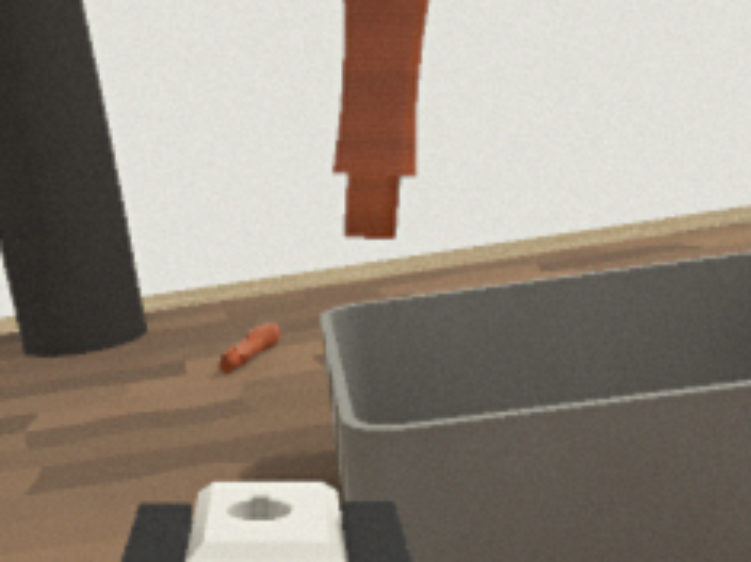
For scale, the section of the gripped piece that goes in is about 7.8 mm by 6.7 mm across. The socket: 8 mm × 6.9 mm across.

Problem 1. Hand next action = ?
Swing the gripped piece's back end 3 deg to the left and 5 deg nearer to the camera, pivoting on its tip. Twist it 24 deg anticlockwise, as seen from its back end. Shift the gripped piece 12.5 mm to the left and 30.6 mm nearer to the camera. Then push it straight in.
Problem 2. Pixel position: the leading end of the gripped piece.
[369, 238]
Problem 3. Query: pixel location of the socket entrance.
[259, 508]
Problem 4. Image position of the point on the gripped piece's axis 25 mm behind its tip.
[384, 23]
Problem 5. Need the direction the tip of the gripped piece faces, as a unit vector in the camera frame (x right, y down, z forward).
[-0.05, 0.96, 0.27]
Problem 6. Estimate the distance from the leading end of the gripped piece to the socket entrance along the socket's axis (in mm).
24.9 mm
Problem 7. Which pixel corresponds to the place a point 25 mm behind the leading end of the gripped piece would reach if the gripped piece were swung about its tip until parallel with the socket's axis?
[374, 21]
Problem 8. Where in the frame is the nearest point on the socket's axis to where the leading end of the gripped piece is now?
[256, 274]
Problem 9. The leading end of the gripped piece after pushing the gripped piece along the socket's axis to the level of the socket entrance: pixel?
[365, 428]
